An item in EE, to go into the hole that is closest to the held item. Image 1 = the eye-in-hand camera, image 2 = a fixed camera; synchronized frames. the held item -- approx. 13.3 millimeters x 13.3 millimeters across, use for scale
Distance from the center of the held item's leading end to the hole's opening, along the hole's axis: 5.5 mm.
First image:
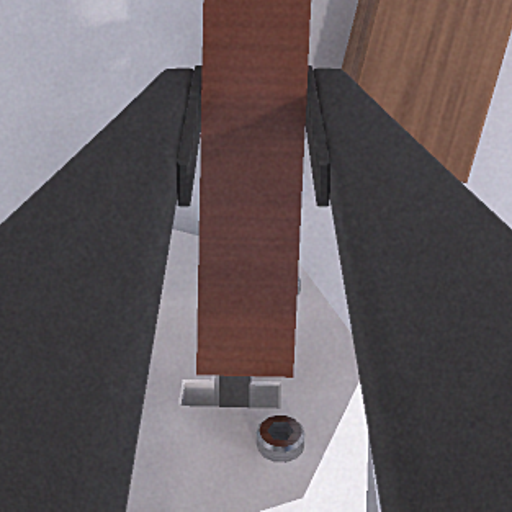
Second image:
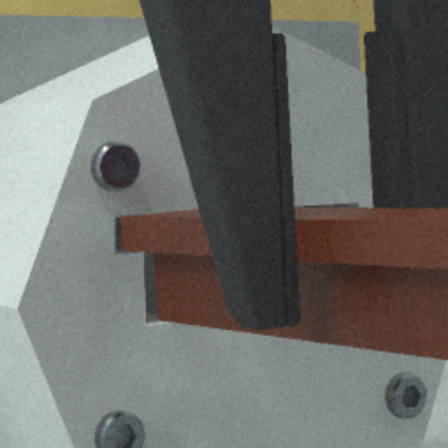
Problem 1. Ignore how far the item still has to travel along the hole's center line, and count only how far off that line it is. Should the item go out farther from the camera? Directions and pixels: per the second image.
Yes

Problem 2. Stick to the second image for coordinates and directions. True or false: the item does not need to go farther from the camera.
False

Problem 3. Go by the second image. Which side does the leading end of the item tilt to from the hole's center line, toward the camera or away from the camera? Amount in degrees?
away, 2 degrees

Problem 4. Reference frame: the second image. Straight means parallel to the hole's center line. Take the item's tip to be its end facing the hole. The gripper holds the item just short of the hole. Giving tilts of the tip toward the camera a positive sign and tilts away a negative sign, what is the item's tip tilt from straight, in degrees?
-2°

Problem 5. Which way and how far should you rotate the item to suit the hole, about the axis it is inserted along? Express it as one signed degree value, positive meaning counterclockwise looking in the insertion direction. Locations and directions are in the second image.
-2°

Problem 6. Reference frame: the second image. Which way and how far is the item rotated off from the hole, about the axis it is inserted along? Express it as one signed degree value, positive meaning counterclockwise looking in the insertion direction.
+2°

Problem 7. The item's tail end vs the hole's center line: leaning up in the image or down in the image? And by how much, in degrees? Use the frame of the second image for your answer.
up, 2 degrees

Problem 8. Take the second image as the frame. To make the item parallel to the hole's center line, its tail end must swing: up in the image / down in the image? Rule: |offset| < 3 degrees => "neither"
neither
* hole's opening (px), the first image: [232, 371]
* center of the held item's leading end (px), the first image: [245, 342]
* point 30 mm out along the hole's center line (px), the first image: [231, 182]
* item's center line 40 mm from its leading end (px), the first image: [253, 85]
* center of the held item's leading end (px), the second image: [171, 264]
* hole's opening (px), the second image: [163, 268]
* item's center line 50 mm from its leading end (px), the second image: [400, 280]
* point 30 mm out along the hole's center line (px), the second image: [290, 286]
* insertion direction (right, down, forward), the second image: [-0.55, 0.06, 0.84]
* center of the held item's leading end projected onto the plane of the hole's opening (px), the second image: [150, 262]
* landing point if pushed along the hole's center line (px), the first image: [245, 376]

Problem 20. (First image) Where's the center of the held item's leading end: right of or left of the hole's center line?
right

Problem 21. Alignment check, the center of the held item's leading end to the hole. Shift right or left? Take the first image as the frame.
left

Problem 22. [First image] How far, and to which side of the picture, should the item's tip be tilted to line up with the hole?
2° to the right

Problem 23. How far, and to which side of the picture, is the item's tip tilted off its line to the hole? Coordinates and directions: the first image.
2° to the left
